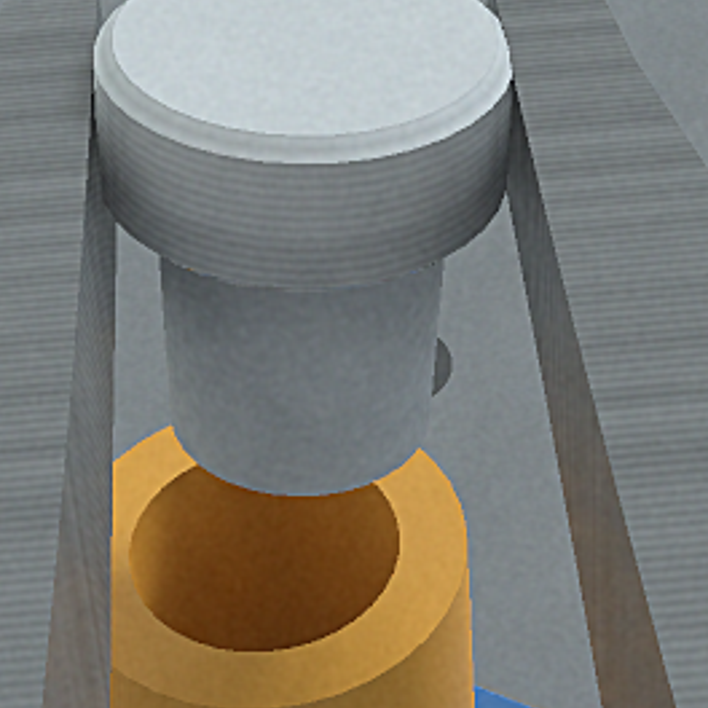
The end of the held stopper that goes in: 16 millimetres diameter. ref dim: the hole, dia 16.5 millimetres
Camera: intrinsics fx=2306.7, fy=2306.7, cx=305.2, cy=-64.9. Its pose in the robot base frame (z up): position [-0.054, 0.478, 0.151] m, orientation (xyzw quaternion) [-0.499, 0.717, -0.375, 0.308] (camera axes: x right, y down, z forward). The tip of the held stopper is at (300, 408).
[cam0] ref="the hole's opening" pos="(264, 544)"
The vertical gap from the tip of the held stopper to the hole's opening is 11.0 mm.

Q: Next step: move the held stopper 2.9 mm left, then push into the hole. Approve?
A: No. Swing the held stopper's tail end 5° left and 5° closer to the camera, pivoting on its tip. Then make that move, and push it straight in.
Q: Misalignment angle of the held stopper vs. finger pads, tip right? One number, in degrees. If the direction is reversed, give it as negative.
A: -5
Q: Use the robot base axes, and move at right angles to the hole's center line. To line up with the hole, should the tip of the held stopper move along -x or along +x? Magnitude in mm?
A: 1.0 mm +x
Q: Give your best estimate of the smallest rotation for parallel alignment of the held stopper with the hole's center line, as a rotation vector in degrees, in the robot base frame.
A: [-6, -3, 0]
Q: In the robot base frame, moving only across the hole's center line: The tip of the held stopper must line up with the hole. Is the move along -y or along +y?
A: +y
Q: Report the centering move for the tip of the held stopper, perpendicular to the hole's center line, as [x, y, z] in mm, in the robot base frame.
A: [1.0, 2.8, 0.0]
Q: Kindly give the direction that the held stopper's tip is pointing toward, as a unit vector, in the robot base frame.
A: [-0.06, 0.10, -0.99]
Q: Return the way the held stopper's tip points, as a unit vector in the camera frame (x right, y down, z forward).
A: [-0.01, 0.89, 0.45]
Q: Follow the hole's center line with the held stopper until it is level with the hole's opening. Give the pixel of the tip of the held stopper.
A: (312, 542)
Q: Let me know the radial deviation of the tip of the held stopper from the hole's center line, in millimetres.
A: 2.9
